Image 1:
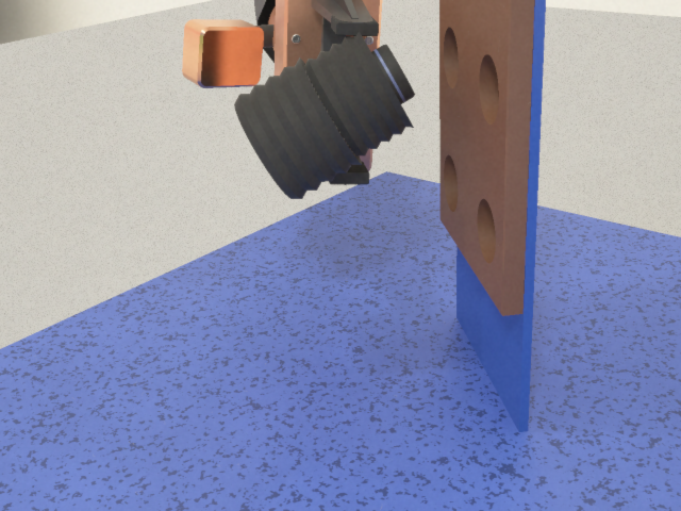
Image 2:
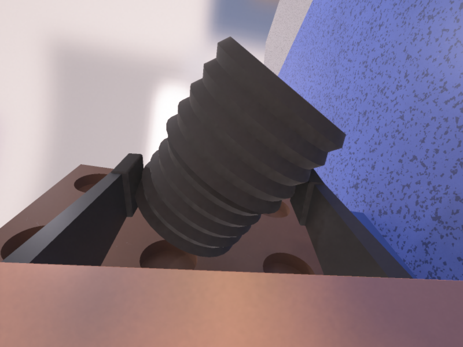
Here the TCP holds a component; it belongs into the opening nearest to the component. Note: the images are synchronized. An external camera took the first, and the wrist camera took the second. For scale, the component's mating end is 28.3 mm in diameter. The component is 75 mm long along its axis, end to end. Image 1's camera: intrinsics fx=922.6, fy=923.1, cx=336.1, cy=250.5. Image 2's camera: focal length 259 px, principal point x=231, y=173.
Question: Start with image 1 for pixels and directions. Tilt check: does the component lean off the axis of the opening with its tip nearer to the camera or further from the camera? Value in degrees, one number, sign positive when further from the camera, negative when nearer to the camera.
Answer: -9
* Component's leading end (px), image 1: x=401, y=69
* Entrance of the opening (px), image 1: x=450, y=57
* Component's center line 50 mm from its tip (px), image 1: x=309, y=123
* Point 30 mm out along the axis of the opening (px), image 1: x=388, y=62
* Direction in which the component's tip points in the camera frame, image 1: [0.86, -0.49, -0.13]
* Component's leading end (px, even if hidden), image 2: x=180, y=218
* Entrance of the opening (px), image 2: x=169, y=258
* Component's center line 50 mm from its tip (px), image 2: x=245, y=138
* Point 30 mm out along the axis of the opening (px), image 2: x=173, y=209
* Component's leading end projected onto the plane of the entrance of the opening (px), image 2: x=176, y=257
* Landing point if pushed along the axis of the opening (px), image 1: x=451, y=65
